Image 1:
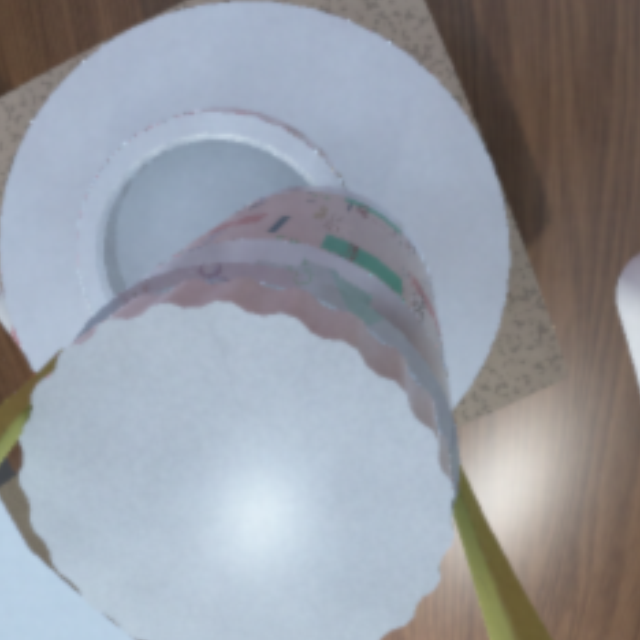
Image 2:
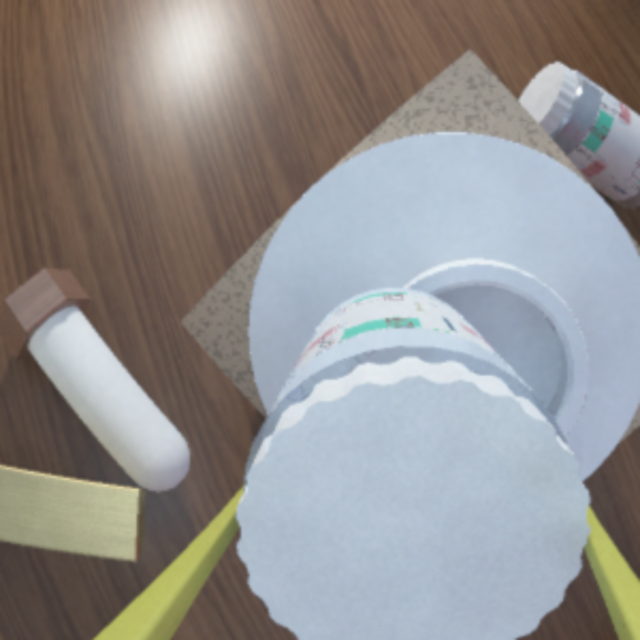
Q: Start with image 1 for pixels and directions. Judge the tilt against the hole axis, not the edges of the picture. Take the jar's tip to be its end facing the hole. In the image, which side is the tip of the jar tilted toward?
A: Right

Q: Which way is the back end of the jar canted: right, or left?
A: It's canted left.

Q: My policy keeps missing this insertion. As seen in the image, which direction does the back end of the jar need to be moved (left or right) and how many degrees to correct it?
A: Right, 7 degrees

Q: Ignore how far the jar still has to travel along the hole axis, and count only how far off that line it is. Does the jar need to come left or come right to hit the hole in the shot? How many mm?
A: Left, 30 mm

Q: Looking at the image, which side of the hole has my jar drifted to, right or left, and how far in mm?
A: Right, 30 mm

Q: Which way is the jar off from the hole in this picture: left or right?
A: right

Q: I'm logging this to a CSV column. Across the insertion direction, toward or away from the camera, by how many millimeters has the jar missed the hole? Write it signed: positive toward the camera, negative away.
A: -4

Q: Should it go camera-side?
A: Yes.
